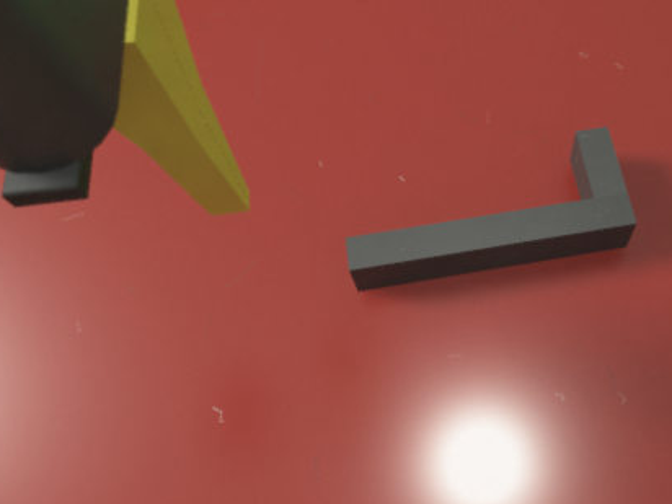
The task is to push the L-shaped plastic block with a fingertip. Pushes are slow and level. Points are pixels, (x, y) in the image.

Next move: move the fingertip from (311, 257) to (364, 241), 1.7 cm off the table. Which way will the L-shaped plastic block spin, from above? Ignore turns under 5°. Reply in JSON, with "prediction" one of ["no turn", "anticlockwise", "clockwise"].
{"prediction": "no turn"}
